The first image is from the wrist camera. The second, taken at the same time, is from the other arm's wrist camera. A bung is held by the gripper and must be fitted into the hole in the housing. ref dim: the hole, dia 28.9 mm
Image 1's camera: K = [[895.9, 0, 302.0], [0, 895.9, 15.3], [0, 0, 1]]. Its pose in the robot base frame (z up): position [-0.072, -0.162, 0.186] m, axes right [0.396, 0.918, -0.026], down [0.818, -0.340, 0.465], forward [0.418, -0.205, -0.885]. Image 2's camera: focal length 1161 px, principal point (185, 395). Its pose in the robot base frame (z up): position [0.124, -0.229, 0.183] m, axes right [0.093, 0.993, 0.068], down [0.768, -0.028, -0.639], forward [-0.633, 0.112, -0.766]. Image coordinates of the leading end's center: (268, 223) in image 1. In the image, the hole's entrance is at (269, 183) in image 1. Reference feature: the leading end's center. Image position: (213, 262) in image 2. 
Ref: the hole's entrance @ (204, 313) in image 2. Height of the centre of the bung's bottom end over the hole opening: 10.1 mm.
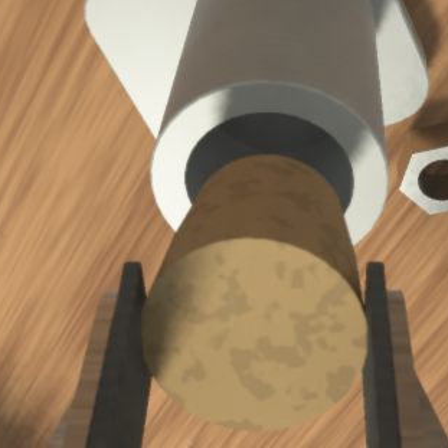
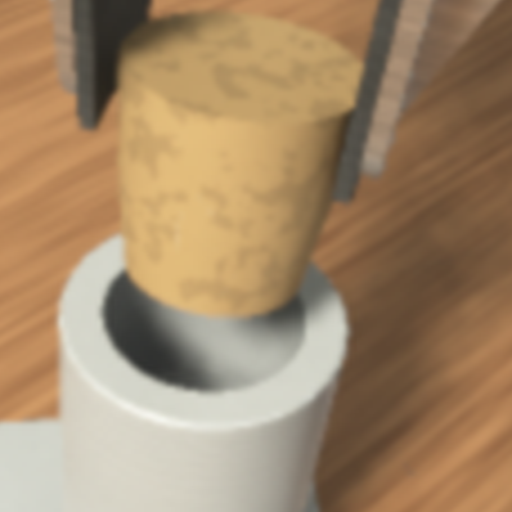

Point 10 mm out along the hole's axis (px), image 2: (210, 262)
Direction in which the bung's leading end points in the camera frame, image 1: [0.03, -0.31, 0.95]
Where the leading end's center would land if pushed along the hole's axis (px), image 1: (271, 183)
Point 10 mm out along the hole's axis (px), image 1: (265, 222)
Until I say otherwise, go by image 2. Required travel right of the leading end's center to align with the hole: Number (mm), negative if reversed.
-0.4
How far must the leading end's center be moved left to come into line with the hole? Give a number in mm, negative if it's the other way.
0.4
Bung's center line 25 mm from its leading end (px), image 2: (240, 89)
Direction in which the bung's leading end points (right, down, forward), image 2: [-0.11, 0.75, 0.65]
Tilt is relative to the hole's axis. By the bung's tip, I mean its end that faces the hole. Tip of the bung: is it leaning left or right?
Left.
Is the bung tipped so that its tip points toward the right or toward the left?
Its tip points toward the left.
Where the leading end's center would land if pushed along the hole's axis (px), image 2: (207, 314)
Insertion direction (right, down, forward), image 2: [-0.07, 0.64, 0.77]
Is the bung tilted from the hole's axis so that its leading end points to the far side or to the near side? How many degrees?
Near side, 10°
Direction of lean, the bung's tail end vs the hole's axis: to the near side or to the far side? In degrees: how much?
Far side, 10°
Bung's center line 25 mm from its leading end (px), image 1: (255, 321)
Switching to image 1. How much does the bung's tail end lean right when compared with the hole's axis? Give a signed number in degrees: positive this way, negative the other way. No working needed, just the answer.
-1
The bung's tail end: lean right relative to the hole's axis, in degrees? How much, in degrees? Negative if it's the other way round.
-1
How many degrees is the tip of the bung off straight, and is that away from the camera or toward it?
10°, away from the camera
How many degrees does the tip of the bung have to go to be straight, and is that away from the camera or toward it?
10°, toward the camera
